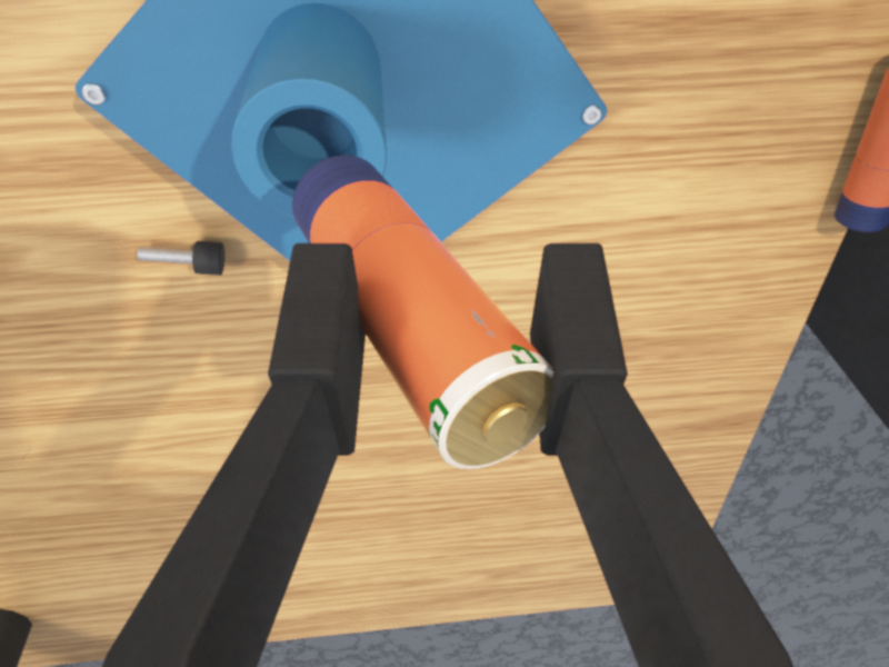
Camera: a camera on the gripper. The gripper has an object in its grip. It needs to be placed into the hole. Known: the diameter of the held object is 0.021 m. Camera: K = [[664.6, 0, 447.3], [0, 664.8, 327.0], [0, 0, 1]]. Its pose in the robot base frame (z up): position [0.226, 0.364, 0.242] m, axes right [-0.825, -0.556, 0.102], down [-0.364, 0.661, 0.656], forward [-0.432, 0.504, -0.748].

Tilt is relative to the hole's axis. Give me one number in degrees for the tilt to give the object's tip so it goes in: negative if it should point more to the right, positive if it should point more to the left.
-21°
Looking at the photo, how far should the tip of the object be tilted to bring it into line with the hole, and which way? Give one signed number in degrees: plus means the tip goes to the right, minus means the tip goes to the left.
21°
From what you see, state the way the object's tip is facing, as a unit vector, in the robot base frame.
[0.30, 0.20, -0.93]
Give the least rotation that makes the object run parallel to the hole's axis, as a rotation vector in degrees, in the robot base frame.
[-11, 18, 0]
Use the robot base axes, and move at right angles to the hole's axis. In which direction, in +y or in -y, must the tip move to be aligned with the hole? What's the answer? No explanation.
+y
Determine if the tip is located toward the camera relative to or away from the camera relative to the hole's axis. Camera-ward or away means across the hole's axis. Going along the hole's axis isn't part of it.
Toward
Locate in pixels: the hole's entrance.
(310, 155)
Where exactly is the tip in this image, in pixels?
(338, 199)
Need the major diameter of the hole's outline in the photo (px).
96
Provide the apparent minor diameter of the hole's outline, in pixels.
84
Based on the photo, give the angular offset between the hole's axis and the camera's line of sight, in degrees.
27
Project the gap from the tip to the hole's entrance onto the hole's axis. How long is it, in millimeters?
28.0 mm
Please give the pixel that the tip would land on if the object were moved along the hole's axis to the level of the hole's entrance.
(341, 142)
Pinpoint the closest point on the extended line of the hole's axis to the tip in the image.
(303, 214)
